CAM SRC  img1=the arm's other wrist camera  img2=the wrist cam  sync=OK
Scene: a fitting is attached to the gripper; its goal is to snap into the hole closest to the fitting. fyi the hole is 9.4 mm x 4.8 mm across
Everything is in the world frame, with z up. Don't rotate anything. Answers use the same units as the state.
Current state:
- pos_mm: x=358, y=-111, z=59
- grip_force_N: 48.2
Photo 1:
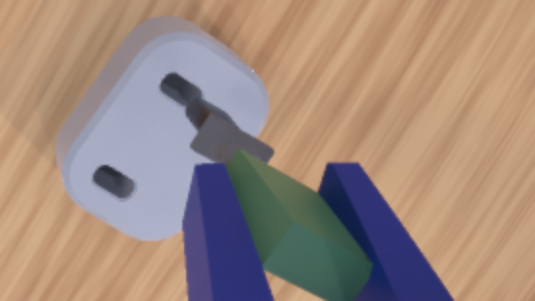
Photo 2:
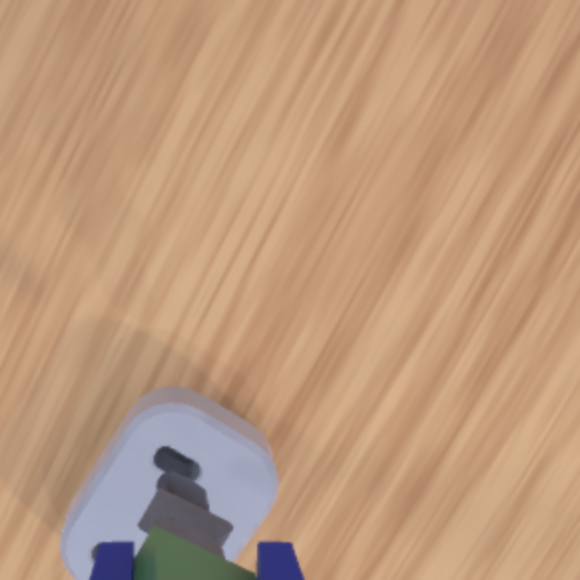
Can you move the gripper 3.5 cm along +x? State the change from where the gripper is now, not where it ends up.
x=35, y=0, z=0
